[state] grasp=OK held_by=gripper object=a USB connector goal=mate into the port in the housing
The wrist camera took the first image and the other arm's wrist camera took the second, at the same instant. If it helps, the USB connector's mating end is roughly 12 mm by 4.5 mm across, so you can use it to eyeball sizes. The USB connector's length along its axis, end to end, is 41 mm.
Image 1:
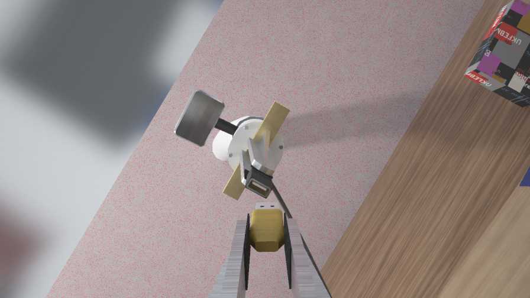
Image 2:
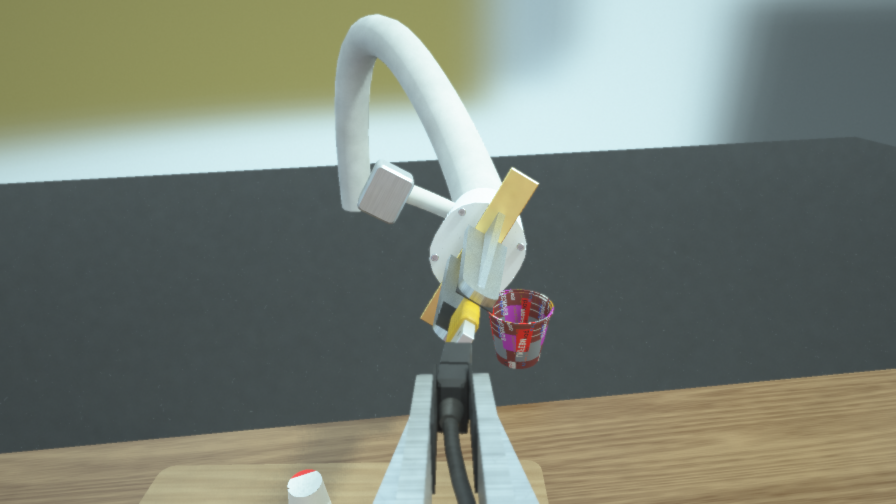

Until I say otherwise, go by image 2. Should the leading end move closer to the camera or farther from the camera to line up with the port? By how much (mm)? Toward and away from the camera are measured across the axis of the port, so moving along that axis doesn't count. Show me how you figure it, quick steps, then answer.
Image 2: leading end at (459, 349), port at (458, 366)
Image 1: leading end at (267, 205), port at (258, 187)
Let g be the gap along the axis, d the offset away from image 2's camera, and s the offset to the right in image 2
s ≈ -0.6 mm
In image 2 it looks 5.8 mm out along the axis: 0.45 g - 0.89 d = 5.8
In image 1 it looks 9.4 mm out along the axis: 0.35 g + 0.26 d + 0.9 s = 9.4
Solving: g = 24.2 mm, d = 5.7 mm
So: 5.7 mm closer
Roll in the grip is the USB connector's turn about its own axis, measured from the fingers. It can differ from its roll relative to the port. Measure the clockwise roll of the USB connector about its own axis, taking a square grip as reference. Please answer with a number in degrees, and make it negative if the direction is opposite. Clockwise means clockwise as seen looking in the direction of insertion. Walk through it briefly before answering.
Across its leading end, its midline runs from (454, 345) to (465, 352)
Square in the fingers, that would run from (454, 345) to (465, 352)
So it's rolled about 0°
So: 0
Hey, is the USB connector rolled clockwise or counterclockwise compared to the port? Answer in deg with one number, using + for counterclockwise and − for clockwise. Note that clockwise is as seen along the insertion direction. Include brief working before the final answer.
Across its leading end, its midline runs from (454, 345) to (465, 352)
Matched to the port, that would run from (453, 349) to (466, 349)
So it's rolled about 31° counterclockwise
So: 31
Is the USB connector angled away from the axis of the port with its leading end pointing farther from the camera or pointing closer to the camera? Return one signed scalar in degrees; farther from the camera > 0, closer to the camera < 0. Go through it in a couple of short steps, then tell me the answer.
Leading end at (459, 349)
30 mm back along its center line: (464, 316)
If it were straight, that would be at (465, 318)
The difference has a component of 1.1 px closer to the camera
At about 2.33 px/mm, that's 1.1 / 2.33 = 0.5 mm
Its back end leans asin(0.5 / 30) = 1° that way, so its leading end points farther from the camera
So: 1
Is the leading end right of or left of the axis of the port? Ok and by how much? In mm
0.6 mm left
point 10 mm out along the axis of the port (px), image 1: (258, 193)
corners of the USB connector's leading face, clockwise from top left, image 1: (256, 202), (278, 201), (278, 209), (256, 210)
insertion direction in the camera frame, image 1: [0.00, -0.23, 0.97]
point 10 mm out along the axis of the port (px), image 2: (460, 352)
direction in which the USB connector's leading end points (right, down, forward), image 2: [-0.09, 0.25, -0.96]
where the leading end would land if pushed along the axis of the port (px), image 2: (453, 382)
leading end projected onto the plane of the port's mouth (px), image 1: (267, 189)
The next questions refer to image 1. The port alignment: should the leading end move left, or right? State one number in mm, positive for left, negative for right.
5.3
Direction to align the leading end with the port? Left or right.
left
